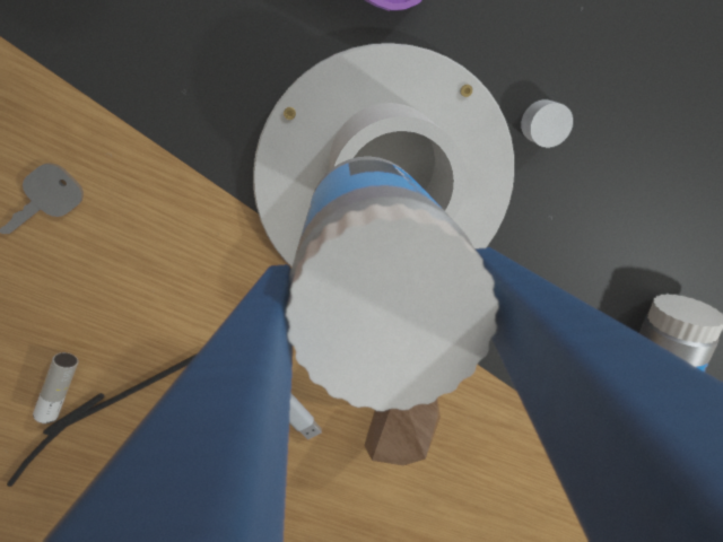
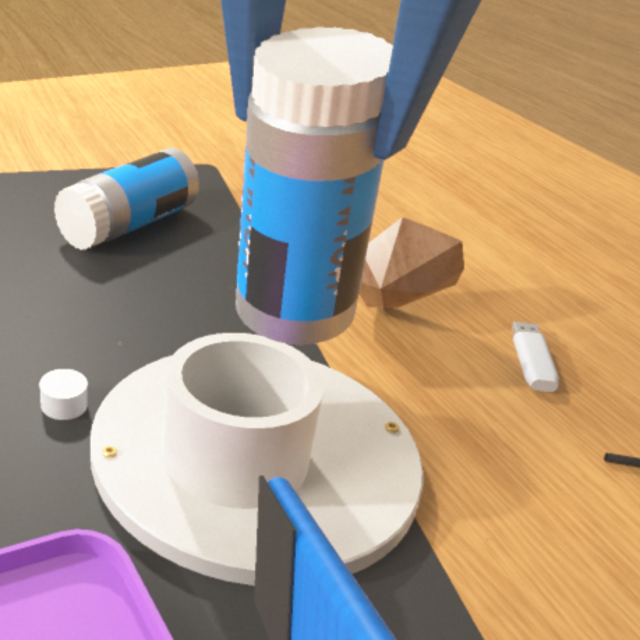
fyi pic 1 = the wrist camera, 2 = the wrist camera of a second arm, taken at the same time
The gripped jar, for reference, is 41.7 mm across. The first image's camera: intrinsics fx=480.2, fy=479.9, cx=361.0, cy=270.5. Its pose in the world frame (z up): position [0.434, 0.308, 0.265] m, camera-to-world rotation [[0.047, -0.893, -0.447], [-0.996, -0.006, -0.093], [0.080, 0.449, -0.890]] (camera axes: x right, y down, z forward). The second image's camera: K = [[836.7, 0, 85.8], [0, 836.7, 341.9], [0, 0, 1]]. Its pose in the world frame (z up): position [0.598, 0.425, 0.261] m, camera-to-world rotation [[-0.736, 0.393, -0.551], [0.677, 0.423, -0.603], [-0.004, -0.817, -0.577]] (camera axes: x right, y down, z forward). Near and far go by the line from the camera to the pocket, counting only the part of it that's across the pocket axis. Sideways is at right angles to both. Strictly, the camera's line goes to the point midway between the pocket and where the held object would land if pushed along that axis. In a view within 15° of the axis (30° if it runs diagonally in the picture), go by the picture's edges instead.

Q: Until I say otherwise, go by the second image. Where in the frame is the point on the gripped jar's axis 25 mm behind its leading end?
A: (301, 253)
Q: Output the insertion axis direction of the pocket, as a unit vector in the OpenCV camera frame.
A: [0.00, 0.82, 0.58]
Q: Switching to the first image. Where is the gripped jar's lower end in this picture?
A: (366, 213)
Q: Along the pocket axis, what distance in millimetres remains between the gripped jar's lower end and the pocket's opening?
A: 43.0 mm
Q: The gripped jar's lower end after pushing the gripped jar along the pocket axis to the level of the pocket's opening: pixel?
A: (357, 180)
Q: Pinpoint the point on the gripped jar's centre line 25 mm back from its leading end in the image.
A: (370, 229)
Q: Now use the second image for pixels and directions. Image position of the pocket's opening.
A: (244, 376)
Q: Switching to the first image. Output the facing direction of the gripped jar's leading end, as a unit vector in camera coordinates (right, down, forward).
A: [-0.04, -0.33, 0.94]
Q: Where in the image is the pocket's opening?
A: (399, 187)
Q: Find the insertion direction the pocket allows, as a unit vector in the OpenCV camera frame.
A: [-0.08, -0.45, 0.89]
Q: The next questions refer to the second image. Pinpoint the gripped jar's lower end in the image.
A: (294, 309)
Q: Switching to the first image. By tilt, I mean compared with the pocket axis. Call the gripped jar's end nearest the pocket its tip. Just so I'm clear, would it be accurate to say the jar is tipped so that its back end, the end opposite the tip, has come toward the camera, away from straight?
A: Yes
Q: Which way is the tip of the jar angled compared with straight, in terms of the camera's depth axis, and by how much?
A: Away from the camera, 8°
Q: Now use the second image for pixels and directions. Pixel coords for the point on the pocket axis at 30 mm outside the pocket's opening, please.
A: (252, 315)
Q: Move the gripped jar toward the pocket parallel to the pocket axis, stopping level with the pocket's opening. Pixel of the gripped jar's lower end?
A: (278, 402)
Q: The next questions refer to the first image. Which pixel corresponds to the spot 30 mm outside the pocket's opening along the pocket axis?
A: (410, 209)
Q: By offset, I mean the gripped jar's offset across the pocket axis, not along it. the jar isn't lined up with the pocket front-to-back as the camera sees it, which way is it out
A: forward, toward the camera
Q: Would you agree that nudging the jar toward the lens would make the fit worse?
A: Yes
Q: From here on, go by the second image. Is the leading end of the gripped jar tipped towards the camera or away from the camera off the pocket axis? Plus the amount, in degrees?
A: 8° away
